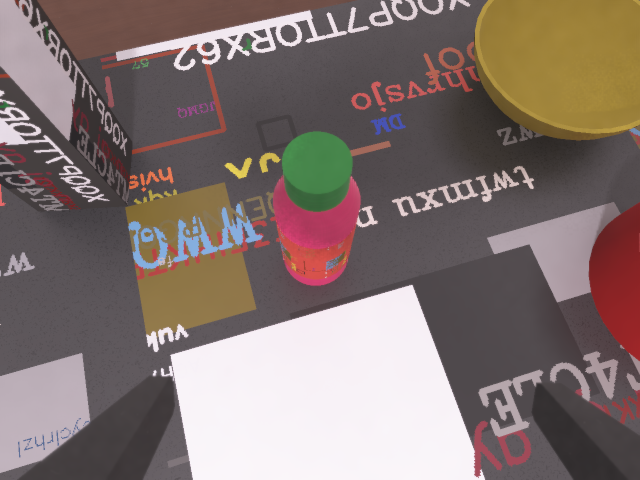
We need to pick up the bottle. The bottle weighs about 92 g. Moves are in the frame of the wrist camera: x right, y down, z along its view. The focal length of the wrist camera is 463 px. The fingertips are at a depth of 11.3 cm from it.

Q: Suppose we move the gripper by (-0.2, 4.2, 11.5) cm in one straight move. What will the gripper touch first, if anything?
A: Nothing
